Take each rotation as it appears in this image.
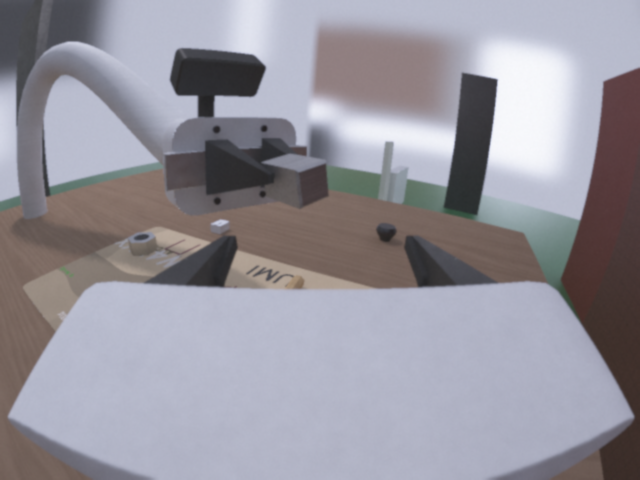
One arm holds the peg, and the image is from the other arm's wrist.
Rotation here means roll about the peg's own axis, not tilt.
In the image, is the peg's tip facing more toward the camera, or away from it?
Toward
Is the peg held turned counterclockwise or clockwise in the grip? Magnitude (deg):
Counterclockwise, 11 deg
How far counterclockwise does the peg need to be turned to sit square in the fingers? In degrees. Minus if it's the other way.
-11
